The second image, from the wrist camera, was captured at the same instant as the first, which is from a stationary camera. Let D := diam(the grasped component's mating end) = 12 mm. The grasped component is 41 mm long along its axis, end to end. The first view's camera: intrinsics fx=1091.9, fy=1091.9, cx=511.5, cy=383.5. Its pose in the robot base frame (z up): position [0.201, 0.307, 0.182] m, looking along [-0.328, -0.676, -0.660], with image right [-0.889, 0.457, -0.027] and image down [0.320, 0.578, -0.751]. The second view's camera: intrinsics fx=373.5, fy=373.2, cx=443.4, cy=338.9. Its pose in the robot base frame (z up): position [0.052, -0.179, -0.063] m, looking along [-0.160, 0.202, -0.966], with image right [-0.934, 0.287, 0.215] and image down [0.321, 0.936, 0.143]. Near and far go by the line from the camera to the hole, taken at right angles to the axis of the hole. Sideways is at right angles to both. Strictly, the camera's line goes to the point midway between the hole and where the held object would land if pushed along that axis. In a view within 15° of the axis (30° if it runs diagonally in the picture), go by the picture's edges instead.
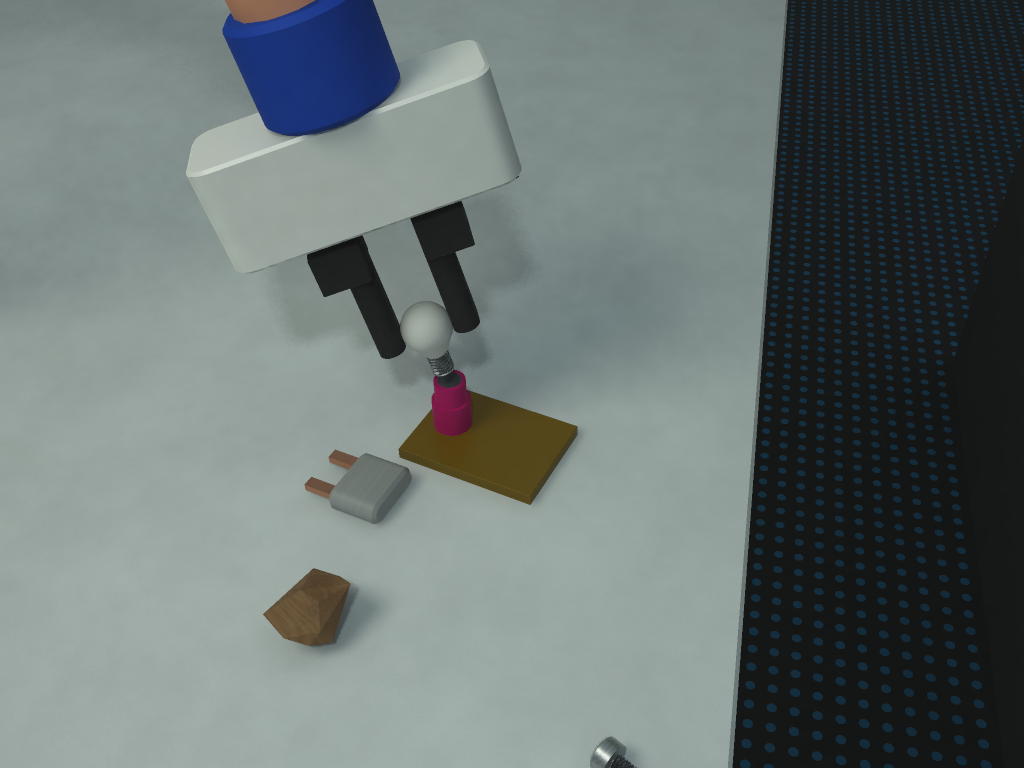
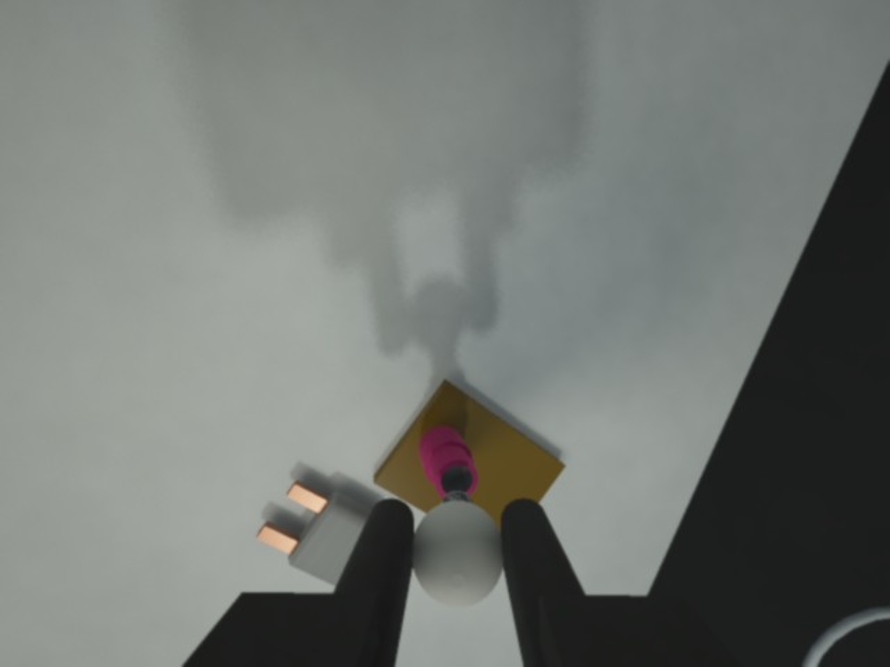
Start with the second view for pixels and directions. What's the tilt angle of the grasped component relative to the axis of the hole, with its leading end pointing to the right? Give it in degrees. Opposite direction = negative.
+10
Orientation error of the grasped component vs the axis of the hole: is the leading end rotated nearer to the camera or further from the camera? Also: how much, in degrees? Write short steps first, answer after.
Leading end at (457, 505)
30 mm back along its center line: (457, 556)
If it were straight, that would be at (483, 566)
The difference has a component of 18.8 px nearer to the camera
At about 3.03 px/mm, that's 18.8 / 3.03 = 6.2 mm
Its tail end leans asin(6.2 / 30) = 12° that way, so its leading end points further from the camera
Answer: 12° further
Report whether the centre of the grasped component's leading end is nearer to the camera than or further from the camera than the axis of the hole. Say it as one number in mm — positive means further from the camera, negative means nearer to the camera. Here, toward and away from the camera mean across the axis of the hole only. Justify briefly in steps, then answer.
The second view: leading end at (457, 505), hole at (457, 480)
The first view: leading end at (444, 369), hole at (449, 379)
Let g be the gap along the axis, d the offset away from the second view's camera, and s the offset to the right in the second view
s ≈ -3.9 mm
In the second view it looks 7.5 mm out along the axis: 0.53 g + 0.85 d + 0.02 s = 7.5
In the first view it looks 5.4 mm out along the axis: 0.76 g - 0.58 d + 0.3 s = 5.4
Solving: g = 10.5 mm, d = 2.4 mm
Answer: +2.4
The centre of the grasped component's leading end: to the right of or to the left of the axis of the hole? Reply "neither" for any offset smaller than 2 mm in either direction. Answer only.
left
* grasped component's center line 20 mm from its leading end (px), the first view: (431, 339)
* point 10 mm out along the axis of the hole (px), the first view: (448, 365)
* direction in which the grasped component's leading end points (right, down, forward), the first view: [0.29, 0.77, 0.57]
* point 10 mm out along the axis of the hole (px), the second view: (463, 494)
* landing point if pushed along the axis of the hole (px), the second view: (450, 490)
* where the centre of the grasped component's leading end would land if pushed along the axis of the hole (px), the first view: (445, 385)
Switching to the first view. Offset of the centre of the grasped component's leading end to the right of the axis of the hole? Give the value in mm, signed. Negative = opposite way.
-2.4
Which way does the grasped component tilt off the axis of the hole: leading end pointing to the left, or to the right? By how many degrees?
14° right
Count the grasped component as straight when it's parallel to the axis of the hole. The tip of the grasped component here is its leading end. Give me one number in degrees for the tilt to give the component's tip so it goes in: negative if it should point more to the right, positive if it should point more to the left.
+14°
